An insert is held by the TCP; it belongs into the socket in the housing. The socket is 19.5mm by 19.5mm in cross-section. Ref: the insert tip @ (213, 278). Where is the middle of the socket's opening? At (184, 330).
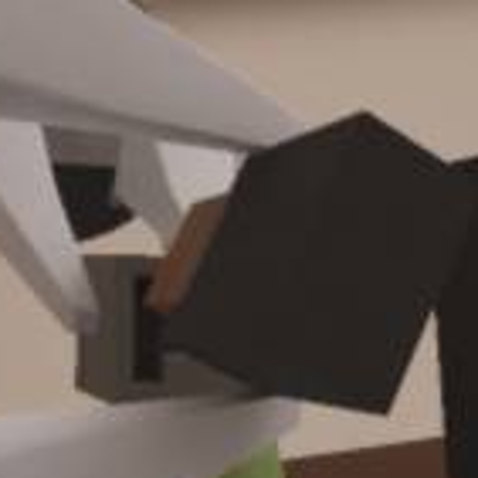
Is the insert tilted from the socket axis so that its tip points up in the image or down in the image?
Down
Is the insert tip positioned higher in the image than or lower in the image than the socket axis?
Higher
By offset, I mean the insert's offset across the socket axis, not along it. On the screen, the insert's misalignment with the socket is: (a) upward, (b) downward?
(a) upward
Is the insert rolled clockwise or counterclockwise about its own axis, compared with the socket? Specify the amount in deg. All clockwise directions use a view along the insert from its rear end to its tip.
26° clockwise
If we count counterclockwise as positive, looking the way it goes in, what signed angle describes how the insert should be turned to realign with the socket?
26°
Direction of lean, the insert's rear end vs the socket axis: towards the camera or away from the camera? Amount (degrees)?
4° towards
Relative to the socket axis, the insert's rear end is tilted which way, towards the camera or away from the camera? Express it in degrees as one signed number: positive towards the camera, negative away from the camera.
4
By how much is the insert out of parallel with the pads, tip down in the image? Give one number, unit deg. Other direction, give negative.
3
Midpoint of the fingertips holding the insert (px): (290, 274)
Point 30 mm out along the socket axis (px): (251, 341)
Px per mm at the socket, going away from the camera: 5.0
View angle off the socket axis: 21°
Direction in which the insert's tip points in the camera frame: [-0.48, 0.03, 0.87]
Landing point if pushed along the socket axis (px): (186, 277)
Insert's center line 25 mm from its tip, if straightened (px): (276, 281)
